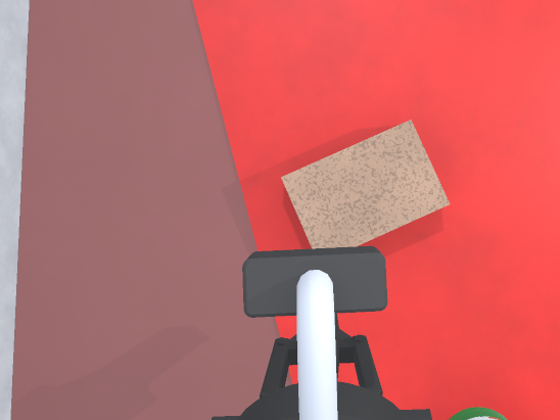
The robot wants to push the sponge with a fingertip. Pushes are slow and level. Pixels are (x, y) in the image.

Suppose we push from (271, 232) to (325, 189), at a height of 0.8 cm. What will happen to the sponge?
It slides, and turns clockwise by about 5° (seen from above).
